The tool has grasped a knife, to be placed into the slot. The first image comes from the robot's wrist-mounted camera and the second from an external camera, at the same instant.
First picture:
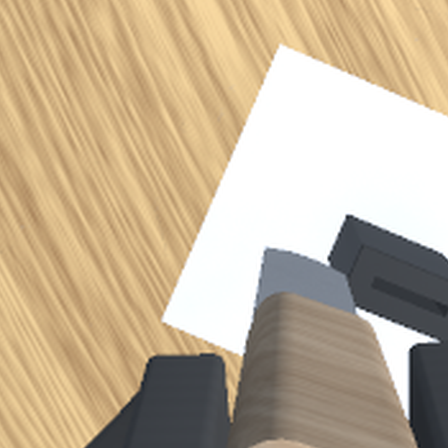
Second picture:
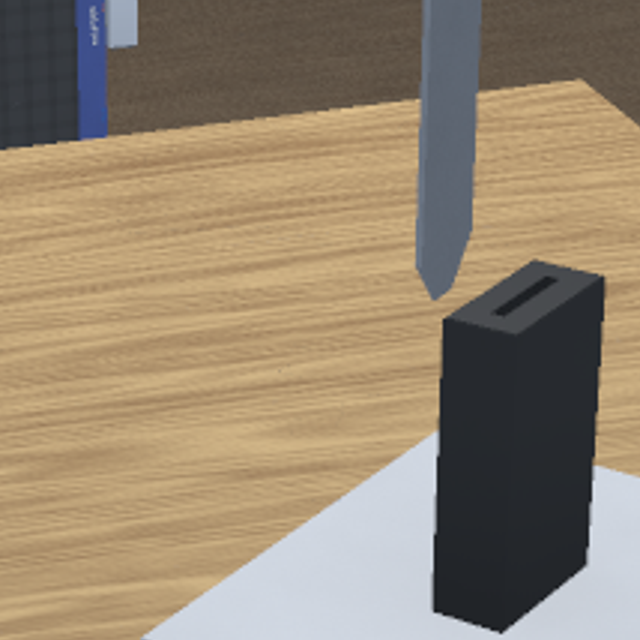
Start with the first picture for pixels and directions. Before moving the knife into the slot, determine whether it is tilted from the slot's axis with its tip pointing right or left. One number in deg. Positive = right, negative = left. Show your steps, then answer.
Tip at [303, 257]
50 mm back along its center line: [308, 310]
If it were straight, that would be at [308, 310]
The difference has a component of 0.0 px left
At about 6.28 px/mm, that's 0.0 / 6.28 = 0.0 mm
Its tail end leans asin(0.0 / 50) = 0° that way
Final answer: 0
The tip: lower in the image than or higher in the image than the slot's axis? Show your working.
Tip at [303, 257], slot at [410, 297]
Gap along the axis ≈ 9.8 mm
Pushed straight in, it lands at [303, 249]
Its miss has a component of 48.5 px up in the image
Scale that way ≈ 4.35 px/mm
Offset = 48.5 / 4.35 = 11.1 mm
Final answer: Higher
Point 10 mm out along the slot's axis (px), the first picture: [416, 306]
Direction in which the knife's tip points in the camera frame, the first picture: [0.02, 0.01, 1.00]
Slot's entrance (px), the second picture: [525, 296]
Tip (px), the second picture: [441, 294]
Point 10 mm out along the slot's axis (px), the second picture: [528, 240]
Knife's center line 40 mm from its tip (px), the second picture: [451, 55]
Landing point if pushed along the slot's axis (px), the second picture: [439, 350]
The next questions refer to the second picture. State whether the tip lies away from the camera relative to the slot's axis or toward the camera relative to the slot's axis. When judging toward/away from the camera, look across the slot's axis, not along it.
Toward
